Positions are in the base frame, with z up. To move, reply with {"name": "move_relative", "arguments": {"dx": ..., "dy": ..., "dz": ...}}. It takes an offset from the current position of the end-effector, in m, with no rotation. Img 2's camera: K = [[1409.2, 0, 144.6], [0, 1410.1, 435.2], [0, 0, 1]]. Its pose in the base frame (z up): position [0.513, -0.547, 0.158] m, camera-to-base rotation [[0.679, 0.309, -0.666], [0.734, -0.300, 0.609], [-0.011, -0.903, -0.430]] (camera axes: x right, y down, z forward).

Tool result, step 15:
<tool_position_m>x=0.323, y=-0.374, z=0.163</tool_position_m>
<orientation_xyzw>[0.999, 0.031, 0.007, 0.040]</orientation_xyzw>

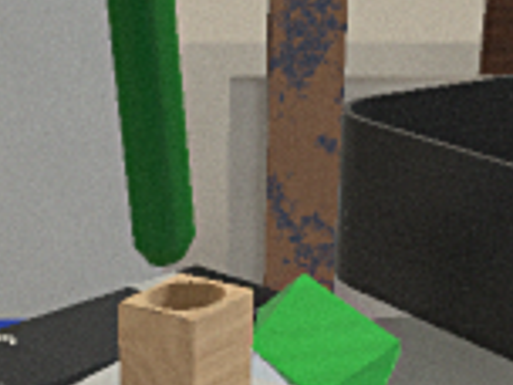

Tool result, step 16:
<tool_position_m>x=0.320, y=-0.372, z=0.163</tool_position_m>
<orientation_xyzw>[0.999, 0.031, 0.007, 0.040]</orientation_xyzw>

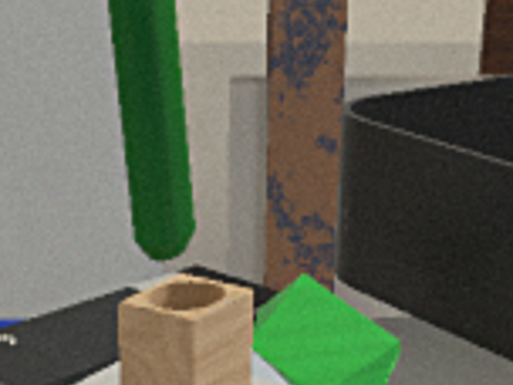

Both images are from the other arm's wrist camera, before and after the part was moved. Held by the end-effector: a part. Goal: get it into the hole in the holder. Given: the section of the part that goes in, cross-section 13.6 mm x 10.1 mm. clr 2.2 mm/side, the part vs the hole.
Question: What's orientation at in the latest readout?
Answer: [0.999, 0.031, 0.007, 0.040]
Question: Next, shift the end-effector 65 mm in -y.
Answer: {"name": "move_relative", "arguments": {"dx": 0.000, "dy": -0.065, "dz": 0.000}}
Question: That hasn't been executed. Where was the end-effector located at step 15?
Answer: x=0.323, y=-0.374, z=0.163
